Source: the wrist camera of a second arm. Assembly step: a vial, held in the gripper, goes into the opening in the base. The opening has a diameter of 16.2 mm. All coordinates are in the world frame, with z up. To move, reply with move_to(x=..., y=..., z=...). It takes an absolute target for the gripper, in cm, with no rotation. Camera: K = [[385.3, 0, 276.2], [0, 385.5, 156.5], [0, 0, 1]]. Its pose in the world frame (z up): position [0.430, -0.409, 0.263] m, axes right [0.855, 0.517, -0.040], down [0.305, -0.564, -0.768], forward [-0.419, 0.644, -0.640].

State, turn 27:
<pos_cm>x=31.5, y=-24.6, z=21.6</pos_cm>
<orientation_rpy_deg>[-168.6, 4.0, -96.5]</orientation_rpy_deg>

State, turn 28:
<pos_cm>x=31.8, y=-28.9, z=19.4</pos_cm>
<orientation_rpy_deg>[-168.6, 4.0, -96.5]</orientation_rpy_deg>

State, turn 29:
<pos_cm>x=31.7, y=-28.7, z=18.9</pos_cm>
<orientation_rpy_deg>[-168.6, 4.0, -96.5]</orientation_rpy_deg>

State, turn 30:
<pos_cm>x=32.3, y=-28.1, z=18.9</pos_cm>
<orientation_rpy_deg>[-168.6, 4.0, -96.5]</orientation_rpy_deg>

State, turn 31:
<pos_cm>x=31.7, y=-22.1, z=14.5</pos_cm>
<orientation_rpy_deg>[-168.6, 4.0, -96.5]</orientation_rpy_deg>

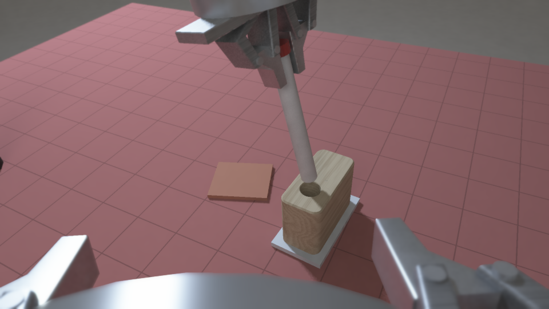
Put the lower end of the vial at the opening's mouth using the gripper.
move_to(x=31.9, y=-22.3, z=13.6)
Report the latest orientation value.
[-168.6, 4.0, -96.5]
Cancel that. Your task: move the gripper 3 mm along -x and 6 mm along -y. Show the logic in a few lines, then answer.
Now at x=31.7, y=-22.1, z=14.5
Move by x=-0.3, y=-0.6, z=0.0
x: 31.7 - 0.3 = 31.4
y: -22.1 - 0.6 = -22.7
z: 14.5 + 0.0 = 14.5
So: move_to(x=31.4, y=-22.7, z=14.5)
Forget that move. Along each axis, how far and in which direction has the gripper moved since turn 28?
x=-0.1, y=6.8, z=-4.9
